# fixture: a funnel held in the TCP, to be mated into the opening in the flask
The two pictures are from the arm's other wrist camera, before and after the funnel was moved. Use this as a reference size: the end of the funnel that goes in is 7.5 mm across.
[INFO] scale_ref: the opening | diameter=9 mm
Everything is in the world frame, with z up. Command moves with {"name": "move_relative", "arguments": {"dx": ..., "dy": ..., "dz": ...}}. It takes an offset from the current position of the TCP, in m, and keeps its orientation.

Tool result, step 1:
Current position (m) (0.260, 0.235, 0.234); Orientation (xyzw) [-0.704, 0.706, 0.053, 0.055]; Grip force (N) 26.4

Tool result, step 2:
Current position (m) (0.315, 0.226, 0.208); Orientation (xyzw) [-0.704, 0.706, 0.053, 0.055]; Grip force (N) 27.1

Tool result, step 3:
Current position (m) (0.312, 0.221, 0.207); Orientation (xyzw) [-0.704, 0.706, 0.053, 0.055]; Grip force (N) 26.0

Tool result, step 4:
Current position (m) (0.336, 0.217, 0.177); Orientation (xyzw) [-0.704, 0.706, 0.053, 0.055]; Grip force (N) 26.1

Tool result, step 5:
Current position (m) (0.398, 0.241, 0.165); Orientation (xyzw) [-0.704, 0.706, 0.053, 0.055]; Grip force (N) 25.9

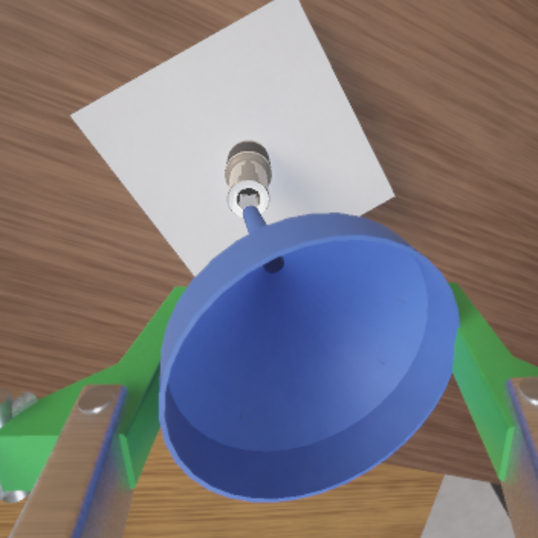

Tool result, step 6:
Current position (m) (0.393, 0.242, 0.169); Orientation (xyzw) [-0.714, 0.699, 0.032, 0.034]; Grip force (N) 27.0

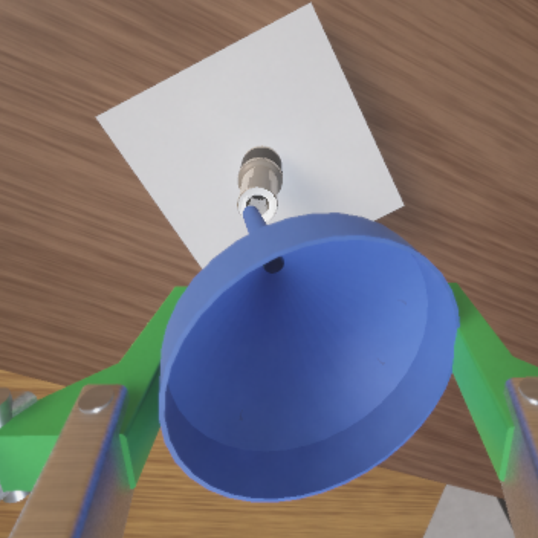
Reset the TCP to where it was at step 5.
{"name": "move_relative", "arguments": {"dx": 0.005, "dy": -0.001, "dz": -0.004}}
